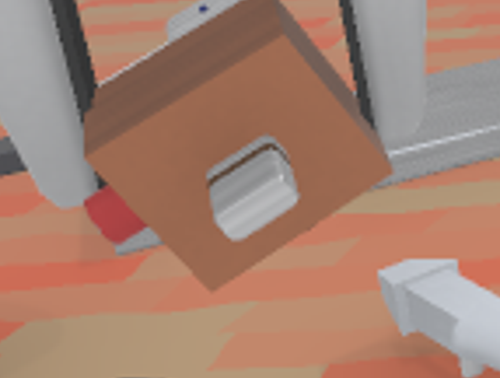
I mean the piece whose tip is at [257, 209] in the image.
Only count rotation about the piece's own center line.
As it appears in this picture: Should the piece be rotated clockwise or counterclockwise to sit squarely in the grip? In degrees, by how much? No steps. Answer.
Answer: 23 degrees clockwise
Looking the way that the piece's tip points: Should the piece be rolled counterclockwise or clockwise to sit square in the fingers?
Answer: Counterclockwise
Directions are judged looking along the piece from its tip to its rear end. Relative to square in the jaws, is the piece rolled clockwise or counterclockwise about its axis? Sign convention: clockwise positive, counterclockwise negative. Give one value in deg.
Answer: -23
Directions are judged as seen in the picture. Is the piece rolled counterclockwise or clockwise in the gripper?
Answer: Counterclockwise
